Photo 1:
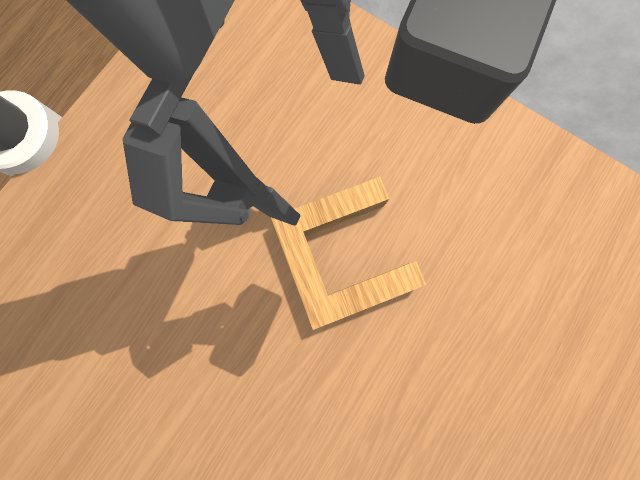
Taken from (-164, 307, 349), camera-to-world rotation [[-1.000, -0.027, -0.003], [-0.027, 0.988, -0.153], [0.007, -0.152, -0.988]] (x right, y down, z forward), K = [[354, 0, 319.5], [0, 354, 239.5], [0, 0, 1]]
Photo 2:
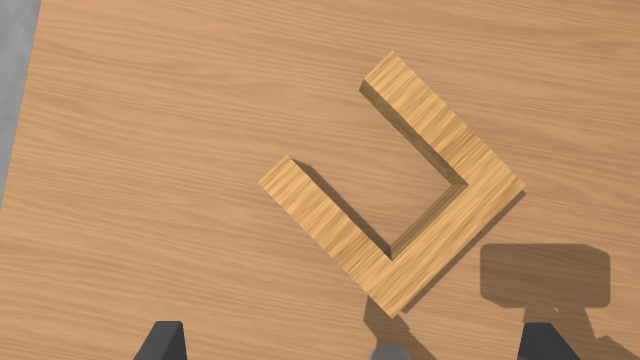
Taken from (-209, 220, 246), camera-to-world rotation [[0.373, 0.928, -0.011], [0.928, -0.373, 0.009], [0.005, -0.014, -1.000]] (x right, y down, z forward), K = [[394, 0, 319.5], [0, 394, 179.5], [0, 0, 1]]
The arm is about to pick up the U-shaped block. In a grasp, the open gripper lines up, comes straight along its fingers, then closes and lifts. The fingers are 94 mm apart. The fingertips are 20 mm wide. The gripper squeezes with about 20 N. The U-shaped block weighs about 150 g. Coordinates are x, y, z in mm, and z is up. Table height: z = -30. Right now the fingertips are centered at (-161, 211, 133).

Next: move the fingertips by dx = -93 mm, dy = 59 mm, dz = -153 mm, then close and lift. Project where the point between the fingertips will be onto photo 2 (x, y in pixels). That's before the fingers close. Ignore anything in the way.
(362, 96)

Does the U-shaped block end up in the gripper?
No.
